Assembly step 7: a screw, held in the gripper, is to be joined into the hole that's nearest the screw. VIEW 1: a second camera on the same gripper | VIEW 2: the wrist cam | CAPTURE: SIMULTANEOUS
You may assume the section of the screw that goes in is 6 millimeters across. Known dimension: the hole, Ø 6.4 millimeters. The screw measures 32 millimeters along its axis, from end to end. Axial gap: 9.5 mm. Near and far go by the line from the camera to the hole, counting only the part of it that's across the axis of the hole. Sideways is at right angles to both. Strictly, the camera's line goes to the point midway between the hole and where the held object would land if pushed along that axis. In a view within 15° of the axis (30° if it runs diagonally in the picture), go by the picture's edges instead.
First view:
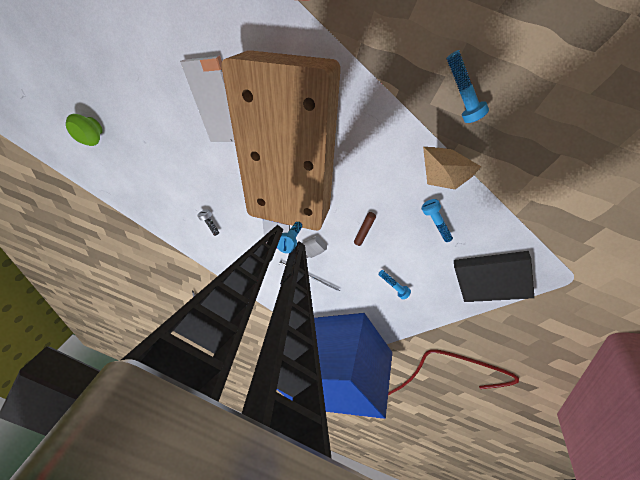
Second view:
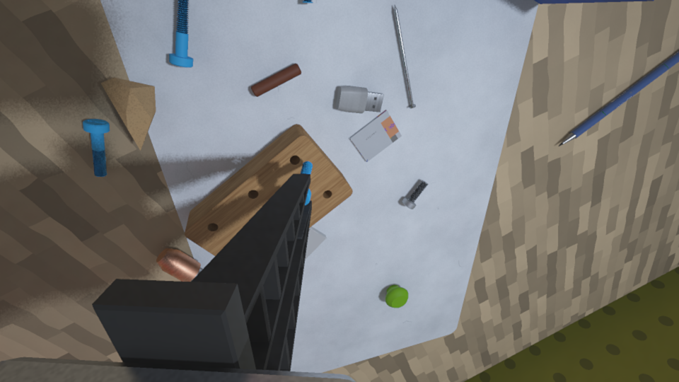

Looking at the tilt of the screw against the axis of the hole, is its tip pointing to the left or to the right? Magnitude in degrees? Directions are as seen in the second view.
20° right
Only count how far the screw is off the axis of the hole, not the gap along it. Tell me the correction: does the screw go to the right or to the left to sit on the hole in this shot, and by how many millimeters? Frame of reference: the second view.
To the left, 5.9 millimeters
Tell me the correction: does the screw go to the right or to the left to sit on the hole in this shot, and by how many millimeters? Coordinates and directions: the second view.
To the left, 5.9 millimeters
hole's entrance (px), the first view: (307, 212)
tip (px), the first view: (298, 225)
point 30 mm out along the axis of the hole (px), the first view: (292, 241)
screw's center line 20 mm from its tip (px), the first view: (290, 236)
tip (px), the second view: (307, 165)
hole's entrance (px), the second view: (294, 160)
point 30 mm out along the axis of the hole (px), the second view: (303, 182)
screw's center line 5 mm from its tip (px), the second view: (306, 169)
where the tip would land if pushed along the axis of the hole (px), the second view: (304, 158)
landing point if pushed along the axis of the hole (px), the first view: (302, 216)
